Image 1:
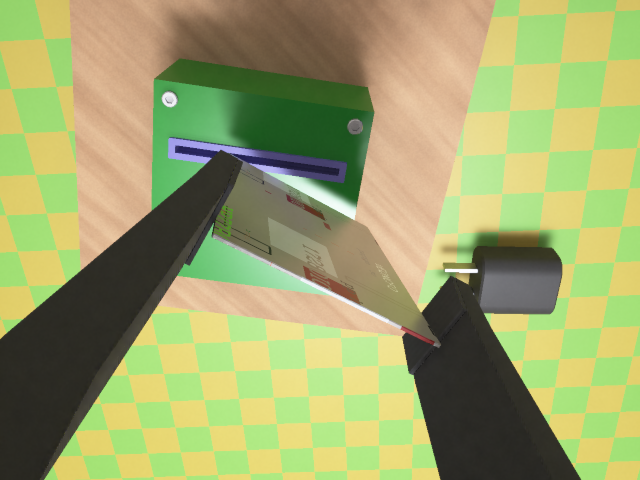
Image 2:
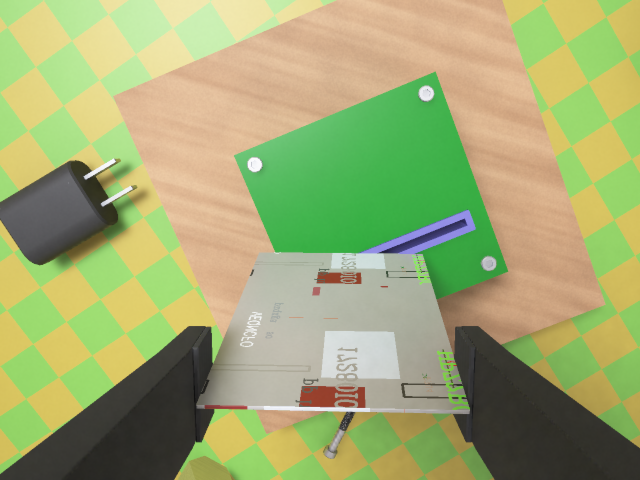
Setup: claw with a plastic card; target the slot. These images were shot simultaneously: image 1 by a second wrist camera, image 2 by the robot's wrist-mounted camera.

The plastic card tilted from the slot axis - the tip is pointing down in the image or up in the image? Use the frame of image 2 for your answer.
up
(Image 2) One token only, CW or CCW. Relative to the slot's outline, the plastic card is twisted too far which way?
CW
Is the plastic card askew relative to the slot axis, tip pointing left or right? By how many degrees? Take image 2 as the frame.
right, 2.2°
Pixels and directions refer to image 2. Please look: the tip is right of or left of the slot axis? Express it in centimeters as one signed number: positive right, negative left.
-1.68
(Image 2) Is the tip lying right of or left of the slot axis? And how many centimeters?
left, 1.68 cm
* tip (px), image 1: [299, 191]
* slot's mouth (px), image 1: [257, 160]
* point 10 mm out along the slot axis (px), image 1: [254, 170]
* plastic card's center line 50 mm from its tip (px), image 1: [314, 238]
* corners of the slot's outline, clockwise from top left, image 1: [175, 145], [339, 168], [338, 176], [175, 152]
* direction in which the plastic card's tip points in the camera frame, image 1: [-0.13, -0.33, 0.94]
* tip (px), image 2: [340, 254]
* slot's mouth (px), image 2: [389, 252]
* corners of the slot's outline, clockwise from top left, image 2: [312, 279], [464, 218], [467, 225], [315, 286]
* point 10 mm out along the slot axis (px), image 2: [392, 258]
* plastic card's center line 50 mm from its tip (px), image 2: [336, 324]
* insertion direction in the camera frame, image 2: [0.00, -0.17, 0.99]
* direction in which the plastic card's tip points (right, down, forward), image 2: [0.04, -0.34, 0.94]
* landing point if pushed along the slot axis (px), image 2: [340, 251]
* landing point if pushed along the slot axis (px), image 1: [300, 185]
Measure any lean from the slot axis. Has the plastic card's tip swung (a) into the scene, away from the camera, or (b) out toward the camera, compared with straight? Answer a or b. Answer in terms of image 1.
a
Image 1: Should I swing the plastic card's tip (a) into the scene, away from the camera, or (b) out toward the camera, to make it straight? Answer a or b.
b
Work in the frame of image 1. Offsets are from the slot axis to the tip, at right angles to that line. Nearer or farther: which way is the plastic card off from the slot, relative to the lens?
Farther
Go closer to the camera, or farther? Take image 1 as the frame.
Closer.
